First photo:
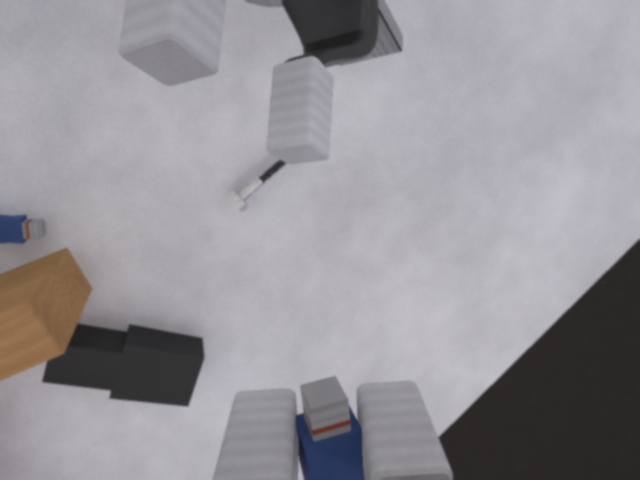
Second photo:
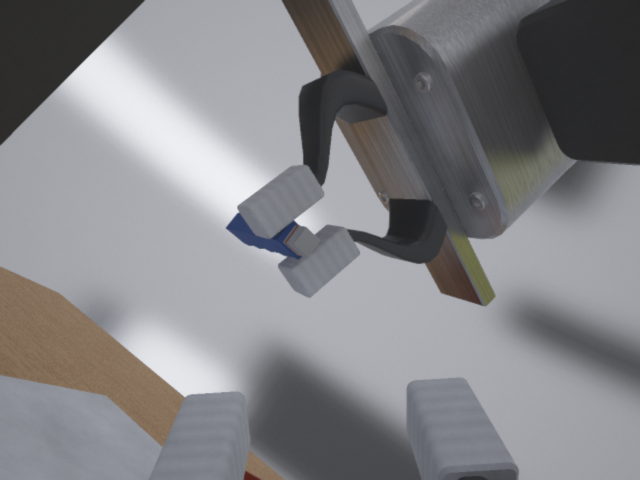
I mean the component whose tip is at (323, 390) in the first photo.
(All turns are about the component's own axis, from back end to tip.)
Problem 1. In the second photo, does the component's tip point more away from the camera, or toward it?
toward

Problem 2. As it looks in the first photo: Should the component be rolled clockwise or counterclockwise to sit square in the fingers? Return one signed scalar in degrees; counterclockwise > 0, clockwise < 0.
-15
